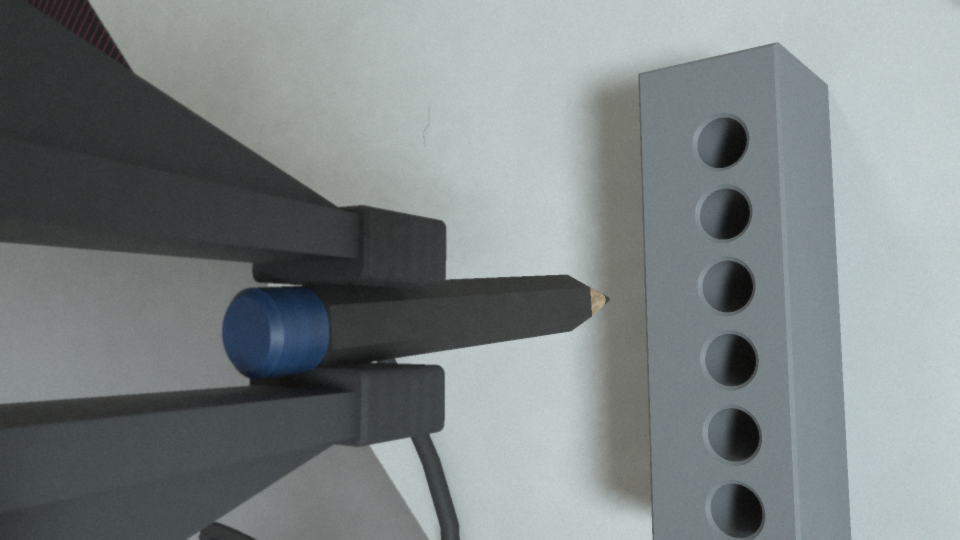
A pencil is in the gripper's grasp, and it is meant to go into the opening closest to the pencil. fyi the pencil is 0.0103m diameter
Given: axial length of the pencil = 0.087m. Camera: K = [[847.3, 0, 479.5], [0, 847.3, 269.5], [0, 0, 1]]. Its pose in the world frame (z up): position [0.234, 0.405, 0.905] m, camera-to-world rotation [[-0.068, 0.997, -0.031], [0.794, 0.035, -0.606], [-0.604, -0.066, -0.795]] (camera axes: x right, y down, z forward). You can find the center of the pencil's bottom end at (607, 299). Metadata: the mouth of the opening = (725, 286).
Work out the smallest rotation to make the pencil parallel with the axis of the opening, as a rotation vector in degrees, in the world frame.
[2, -5, 0]
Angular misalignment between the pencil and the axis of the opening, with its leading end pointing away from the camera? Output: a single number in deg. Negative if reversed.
2
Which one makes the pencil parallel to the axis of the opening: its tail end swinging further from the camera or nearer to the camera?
further
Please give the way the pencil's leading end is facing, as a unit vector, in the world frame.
[-0.08, -0.03, -1.00]
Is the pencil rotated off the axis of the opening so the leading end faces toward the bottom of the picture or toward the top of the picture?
up
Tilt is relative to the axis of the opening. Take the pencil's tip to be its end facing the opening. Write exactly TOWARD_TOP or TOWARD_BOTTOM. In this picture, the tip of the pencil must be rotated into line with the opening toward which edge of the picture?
TOWARD_BOTTOM
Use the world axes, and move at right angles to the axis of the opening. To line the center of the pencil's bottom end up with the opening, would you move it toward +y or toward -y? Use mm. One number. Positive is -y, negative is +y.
-1.6
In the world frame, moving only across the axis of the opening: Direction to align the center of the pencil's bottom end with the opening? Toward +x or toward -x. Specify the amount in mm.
-x, 5.5 mm
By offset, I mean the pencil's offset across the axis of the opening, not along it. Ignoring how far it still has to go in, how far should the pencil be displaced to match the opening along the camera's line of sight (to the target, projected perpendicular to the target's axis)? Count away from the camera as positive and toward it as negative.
-1.4 mm
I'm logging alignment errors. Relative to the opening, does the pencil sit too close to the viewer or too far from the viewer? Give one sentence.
It sits too far from the viewer.
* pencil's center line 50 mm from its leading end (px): (450, 314)
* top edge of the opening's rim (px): (728, 260)
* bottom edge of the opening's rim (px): (723, 312)
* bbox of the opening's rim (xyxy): [701, 260, 751, 312]
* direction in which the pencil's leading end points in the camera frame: [0.58, -0.02, 0.81]
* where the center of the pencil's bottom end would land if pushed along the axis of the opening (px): (718, 308)
